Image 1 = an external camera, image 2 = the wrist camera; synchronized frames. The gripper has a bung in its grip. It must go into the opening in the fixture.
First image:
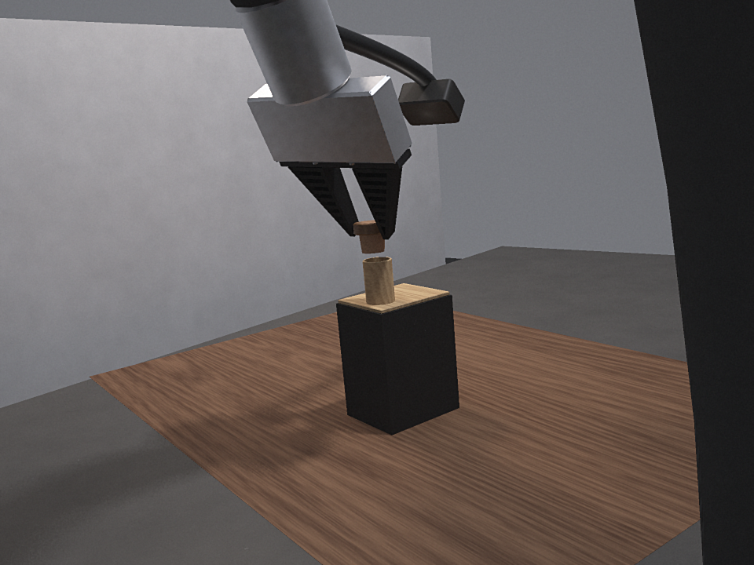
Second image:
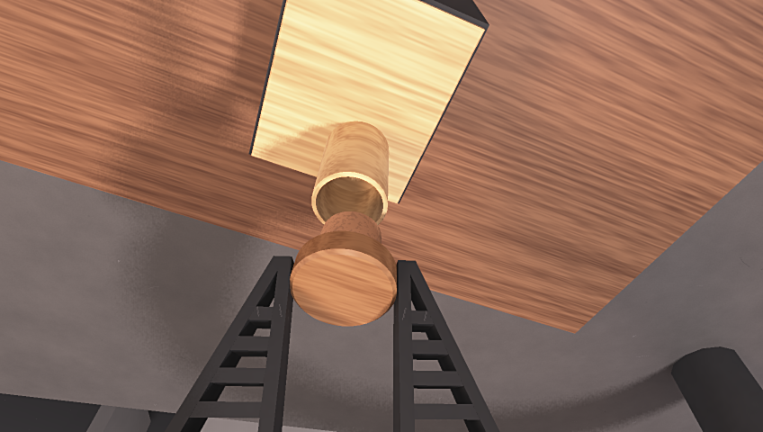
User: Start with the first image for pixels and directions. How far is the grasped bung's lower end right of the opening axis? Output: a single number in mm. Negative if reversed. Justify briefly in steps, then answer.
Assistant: Leading end at (373, 251), opening at (376, 259)
Gap along the axis ≈ 7.4 mm
Pushed straight in, it lands at (374, 261)
Its miss has a component of 3.0 px left
Scale that way ≈ 1.25 px/mm
Offset = 3.0 / 1.25 = 2.4 mm
=> -2.4
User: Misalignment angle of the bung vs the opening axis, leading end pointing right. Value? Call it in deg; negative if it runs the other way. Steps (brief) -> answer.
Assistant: Leading end at (373, 251)
20 mm back along its center line: (371, 226)
If it were straight, that would be at (371, 226)
The difference has a component of 0.1 px right
At about 1.27 px/mm, that's 0.1 / 1.27 = 0.1 mm
Its rear end leans asin(0.1 / 20) = 0° that way
=> 0
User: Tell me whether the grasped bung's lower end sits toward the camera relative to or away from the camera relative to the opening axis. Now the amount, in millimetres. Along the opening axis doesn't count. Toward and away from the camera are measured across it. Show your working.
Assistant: The first image: leading end at (373, 251), opening at (376, 259)
The second image: leading end at (351, 235), opening at (349, 205)
Let g be the gap along the axis, d the offset away from the first image's camera, and s the offset to the right in the first image
s ≈ -2.4 mm
In the first image it looks 6.3 mm out along the axis: 0.98 g + 0.18 d = 6.3
In the second image it looks 9.0 mm out along the axis: 0.59 g - 0.6 d - 0.54 s = 9.0
Solving: g = 7.4 mm, d = -5.5 mm
=> Toward, 5.5 mm
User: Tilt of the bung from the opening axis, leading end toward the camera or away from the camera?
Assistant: Toward
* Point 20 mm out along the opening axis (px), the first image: (374, 234)
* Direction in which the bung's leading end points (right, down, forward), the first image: [0.09, 0.98, 0.18]
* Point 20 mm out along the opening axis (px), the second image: (343, 248)
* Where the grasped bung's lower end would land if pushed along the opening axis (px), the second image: (353, 220)
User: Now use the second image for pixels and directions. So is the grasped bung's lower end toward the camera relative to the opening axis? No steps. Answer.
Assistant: No
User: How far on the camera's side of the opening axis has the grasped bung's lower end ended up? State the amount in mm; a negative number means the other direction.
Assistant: -5.7
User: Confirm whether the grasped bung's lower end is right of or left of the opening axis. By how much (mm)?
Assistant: Right, 1.9 mm
